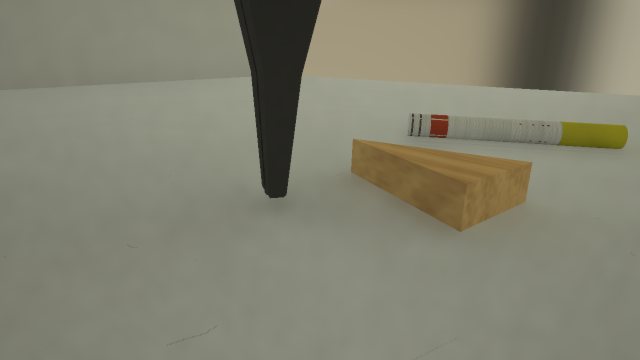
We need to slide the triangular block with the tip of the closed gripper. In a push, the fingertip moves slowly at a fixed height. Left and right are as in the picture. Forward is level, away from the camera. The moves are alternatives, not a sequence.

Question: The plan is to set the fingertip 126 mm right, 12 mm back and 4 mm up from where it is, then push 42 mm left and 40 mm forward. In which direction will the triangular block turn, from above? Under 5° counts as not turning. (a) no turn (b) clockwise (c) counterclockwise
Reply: c

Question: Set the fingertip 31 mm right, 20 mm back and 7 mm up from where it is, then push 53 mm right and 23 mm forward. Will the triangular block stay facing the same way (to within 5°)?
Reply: No.

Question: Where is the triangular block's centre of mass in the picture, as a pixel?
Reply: (440, 178)

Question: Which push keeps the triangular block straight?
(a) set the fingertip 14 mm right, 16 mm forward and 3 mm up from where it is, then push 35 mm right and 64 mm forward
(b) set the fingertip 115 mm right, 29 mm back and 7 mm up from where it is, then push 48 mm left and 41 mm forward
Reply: (b)

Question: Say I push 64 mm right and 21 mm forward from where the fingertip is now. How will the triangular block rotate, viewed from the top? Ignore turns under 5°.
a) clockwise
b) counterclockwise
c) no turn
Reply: a

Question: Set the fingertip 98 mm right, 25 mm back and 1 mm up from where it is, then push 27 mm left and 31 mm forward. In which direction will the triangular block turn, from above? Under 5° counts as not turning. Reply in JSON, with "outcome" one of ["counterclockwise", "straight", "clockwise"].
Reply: {"outcome": "straight"}

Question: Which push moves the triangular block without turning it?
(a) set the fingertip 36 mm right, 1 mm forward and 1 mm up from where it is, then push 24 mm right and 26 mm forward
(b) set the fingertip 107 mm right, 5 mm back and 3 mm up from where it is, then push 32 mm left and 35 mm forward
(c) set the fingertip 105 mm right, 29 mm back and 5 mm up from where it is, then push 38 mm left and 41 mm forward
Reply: (c)

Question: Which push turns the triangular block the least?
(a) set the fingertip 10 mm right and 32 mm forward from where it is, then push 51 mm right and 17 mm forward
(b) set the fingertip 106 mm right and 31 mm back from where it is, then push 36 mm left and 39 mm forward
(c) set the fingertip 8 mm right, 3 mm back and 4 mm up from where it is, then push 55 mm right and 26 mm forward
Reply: (b)

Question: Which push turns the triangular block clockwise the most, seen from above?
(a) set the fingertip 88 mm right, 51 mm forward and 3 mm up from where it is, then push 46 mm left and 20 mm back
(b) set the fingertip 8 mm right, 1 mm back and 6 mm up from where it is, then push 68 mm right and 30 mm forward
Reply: (b)
